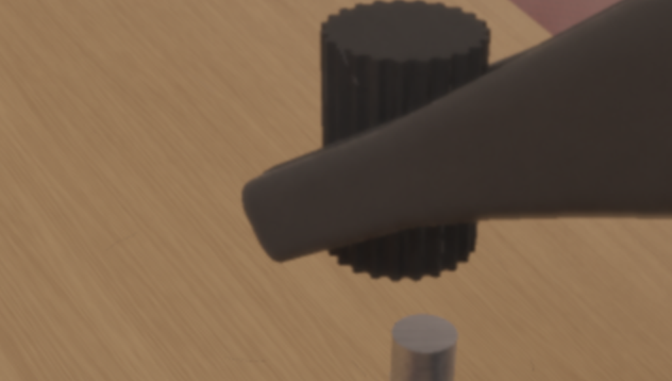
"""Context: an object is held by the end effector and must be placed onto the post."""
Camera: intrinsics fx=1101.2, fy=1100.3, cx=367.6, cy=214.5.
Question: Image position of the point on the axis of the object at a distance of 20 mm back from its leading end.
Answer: (404, 45)
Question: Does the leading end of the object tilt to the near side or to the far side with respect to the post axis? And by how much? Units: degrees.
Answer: Far side, 1°
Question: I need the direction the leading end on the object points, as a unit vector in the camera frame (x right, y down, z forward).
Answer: [-0.01, 0.86, 0.51]
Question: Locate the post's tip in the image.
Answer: (424, 332)
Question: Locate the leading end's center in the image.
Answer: (399, 238)
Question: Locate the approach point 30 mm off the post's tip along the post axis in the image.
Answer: (441, 49)
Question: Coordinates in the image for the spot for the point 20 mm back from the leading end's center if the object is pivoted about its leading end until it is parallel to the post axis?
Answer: (408, 43)
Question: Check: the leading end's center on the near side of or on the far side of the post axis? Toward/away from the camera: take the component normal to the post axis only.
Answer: Far side
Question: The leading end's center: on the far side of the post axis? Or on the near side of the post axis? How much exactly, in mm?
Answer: Far side, 1.8 mm
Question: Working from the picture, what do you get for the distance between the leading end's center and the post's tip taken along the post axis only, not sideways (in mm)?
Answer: 9.7 mm
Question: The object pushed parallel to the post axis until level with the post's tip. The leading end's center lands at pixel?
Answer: (396, 321)
